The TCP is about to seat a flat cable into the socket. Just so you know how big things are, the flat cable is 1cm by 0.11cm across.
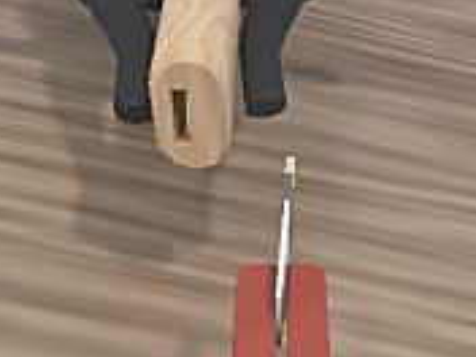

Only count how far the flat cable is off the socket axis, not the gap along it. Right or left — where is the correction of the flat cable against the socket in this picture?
Left
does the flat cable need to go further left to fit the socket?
yes
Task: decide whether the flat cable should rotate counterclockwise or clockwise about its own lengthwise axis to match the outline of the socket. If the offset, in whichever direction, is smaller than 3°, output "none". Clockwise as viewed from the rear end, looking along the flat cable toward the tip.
none
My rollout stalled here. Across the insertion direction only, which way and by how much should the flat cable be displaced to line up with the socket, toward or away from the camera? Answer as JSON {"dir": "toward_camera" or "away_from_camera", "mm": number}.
{"dir": "away_from_camera", "mm": 6.6}
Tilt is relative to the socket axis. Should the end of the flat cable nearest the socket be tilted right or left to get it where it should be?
left
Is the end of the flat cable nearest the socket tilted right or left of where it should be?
right
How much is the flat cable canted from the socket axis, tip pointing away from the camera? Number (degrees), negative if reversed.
0
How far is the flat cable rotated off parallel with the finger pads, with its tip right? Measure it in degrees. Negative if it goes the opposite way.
4
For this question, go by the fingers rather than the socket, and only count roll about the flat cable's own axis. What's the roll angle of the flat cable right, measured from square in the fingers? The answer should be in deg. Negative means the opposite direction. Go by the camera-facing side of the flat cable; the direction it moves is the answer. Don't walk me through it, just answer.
0
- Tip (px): (290, 182)
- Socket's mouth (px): (180, 117)
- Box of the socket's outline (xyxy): [170, 90, 189, 143]
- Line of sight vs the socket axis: 35°
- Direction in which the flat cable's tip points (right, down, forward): [0.06, -0.73, 0.68]
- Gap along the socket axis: 2.42 cm
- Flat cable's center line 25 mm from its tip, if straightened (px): (291, 299)
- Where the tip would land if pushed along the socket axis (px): (289, 95)
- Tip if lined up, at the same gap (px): (168, 205)
